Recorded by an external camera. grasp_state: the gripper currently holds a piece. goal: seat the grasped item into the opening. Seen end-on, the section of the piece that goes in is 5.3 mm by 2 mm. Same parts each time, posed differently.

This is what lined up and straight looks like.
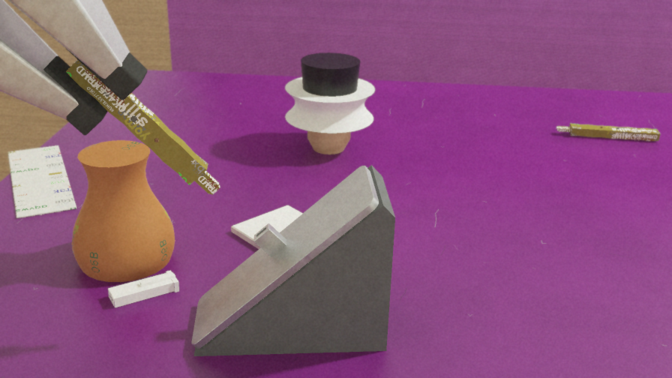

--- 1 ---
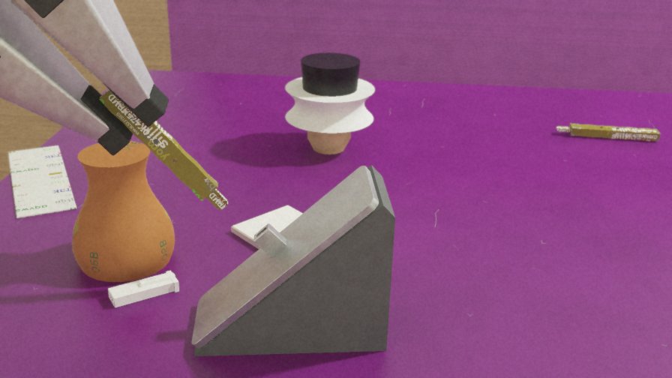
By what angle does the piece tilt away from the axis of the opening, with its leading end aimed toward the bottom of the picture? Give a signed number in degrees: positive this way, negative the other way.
2.2
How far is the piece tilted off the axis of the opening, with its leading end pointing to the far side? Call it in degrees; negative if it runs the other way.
-0.6
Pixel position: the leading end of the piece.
(224, 206)
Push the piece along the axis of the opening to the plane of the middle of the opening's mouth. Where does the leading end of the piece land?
(237, 218)
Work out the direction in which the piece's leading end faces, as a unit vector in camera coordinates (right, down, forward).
[0.63, 0.69, 0.36]

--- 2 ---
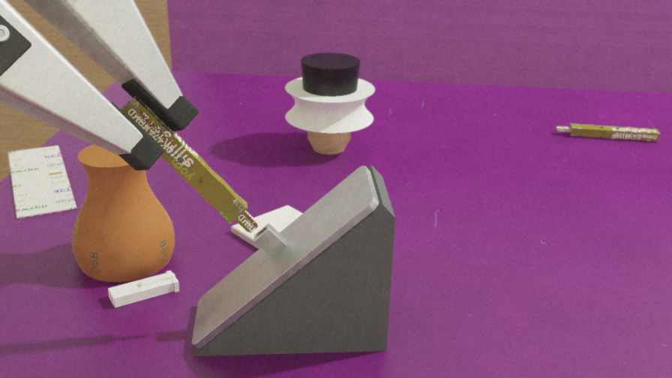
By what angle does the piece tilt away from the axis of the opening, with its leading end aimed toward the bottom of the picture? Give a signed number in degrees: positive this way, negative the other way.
1.6
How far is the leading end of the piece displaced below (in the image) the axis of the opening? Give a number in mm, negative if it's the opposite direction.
1
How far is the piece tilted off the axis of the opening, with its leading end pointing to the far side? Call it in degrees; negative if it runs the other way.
0.7
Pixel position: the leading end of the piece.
(254, 229)
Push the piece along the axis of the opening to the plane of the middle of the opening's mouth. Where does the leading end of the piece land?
(258, 232)
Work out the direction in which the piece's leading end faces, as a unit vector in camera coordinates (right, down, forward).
[0.63, 0.68, 0.38]

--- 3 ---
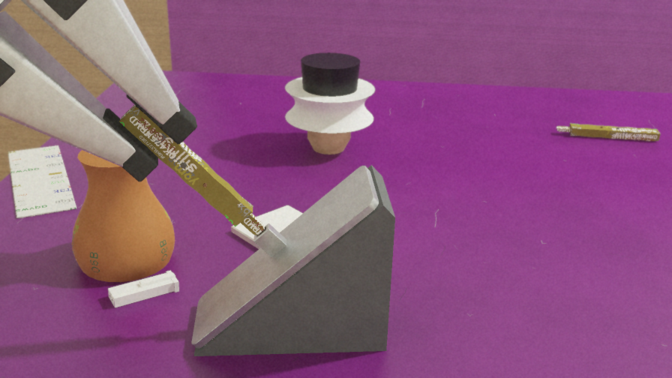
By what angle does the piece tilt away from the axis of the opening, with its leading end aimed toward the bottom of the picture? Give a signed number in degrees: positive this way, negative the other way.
-0.4
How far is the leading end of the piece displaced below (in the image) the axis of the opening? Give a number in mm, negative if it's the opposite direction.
0
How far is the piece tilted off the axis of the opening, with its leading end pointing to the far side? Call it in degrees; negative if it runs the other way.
0.0
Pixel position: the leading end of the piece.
(260, 231)
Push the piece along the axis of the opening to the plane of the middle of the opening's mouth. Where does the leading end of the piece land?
(261, 231)
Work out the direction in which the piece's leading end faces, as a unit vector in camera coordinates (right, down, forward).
[0.66, 0.65, 0.37]

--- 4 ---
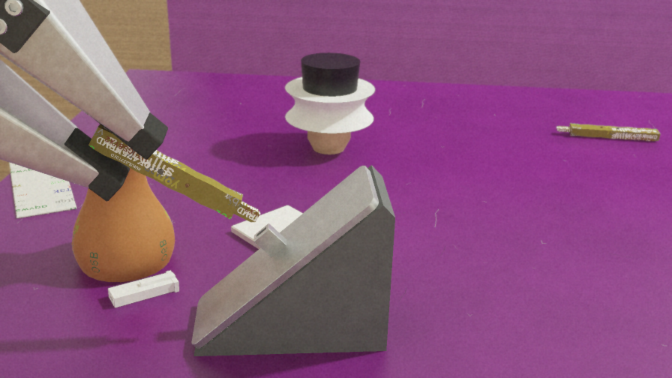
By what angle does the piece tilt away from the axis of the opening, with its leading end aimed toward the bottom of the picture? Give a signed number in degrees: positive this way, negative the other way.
-15.4
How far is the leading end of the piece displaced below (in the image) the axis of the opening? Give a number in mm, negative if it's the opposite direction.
-3
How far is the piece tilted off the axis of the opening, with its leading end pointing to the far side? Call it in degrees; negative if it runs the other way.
-10.1
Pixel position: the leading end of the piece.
(257, 217)
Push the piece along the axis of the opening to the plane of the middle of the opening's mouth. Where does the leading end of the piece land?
(267, 226)
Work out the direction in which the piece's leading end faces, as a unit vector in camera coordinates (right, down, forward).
[0.86, 0.46, 0.22]

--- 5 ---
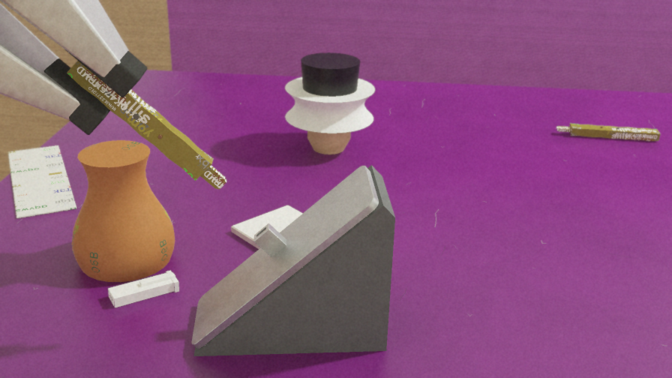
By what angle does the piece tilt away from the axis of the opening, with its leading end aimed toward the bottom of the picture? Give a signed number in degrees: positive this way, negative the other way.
-2.9
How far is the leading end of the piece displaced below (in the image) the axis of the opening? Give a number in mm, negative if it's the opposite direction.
-3
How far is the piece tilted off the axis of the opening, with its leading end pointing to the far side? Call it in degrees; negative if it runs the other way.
-3.3
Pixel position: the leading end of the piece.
(222, 185)
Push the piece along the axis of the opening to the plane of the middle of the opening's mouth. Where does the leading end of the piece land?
(267, 226)
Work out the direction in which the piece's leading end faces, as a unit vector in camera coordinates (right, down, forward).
[0.71, 0.63, 0.32]

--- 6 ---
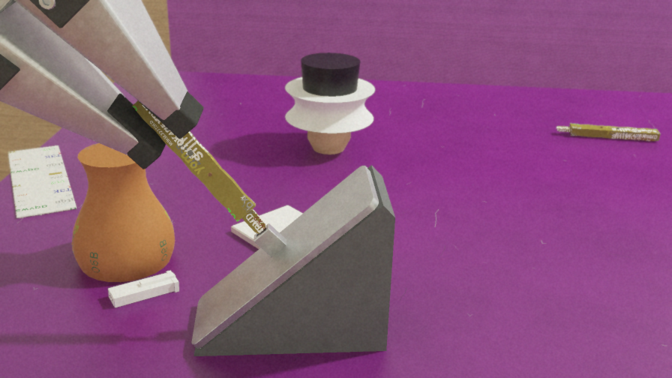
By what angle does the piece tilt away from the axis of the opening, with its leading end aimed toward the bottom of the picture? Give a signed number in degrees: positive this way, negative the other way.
4.9
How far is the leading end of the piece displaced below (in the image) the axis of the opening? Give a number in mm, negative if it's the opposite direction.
-1
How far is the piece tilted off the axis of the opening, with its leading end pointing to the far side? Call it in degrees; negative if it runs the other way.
-11.9
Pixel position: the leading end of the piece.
(262, 230)
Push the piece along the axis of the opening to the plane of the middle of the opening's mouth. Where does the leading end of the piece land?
(263, 230)
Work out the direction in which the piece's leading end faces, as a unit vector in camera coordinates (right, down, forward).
[0.65, 0.74, 0.16]
